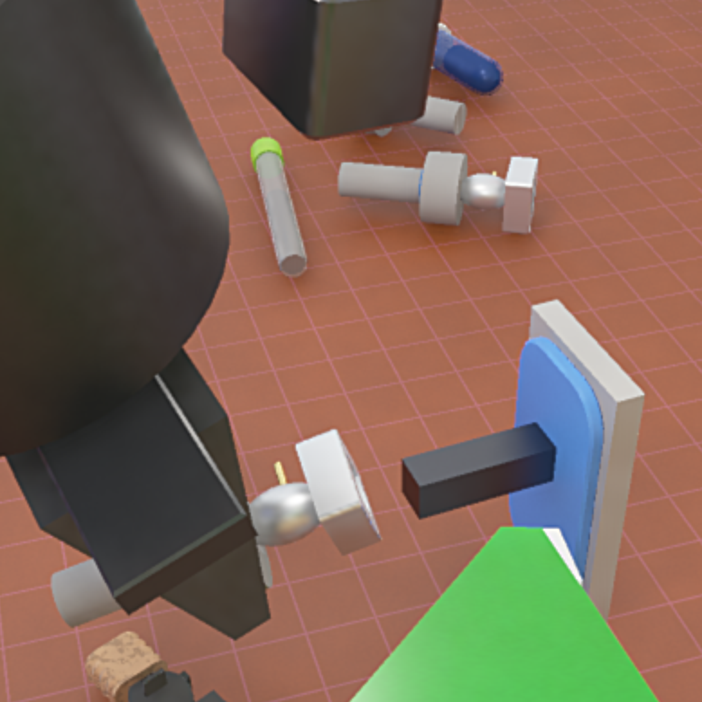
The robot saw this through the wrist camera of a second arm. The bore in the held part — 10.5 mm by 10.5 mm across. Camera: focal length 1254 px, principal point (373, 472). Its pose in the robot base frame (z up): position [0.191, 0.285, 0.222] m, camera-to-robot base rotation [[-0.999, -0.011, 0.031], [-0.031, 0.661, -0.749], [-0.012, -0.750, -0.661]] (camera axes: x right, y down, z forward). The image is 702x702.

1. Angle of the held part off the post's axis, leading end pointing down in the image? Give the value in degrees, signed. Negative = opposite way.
-6
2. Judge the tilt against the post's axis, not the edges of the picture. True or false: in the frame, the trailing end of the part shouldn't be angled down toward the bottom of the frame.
True
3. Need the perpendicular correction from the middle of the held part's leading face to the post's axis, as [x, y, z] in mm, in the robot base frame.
[1.5, -3.5, -8.8]
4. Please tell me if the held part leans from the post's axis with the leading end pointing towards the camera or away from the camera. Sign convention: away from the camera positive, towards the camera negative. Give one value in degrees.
-19
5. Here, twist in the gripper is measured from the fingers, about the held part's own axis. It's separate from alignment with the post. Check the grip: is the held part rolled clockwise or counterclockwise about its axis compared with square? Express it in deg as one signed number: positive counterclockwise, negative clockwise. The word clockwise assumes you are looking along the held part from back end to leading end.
-6
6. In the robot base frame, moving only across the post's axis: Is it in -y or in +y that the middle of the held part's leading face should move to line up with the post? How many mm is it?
3.5 mm -y
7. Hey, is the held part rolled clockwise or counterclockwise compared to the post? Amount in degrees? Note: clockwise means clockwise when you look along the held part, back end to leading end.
16° clockwise
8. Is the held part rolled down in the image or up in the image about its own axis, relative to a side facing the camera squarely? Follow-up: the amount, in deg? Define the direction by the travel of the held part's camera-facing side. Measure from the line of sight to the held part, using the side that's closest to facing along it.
29° up
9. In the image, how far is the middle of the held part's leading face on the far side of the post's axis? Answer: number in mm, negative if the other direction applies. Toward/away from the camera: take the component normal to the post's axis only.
-8.9
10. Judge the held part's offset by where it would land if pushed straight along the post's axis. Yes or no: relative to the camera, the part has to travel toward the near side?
No
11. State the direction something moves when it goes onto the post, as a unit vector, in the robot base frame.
[-0.92, -0.40, 0.00]
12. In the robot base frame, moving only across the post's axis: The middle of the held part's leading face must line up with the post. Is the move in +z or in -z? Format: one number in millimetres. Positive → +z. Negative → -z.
-8.8
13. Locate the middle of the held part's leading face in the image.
(359, 485)
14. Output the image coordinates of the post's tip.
(410, 489)
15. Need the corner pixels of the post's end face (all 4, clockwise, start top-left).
(401, 458), (419, 486), (419, 519), (401, 491)
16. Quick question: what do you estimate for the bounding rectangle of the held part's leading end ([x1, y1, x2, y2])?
[334, 426, 383, 543]
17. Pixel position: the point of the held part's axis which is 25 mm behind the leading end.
(247, 529)
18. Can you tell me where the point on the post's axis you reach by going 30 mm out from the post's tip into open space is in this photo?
(278, 526)
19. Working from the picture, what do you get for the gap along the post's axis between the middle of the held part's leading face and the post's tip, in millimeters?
13.2
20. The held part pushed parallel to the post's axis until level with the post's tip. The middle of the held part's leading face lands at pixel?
(418, 469)
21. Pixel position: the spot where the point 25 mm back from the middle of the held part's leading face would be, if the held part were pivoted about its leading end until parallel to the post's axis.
(243, 517)
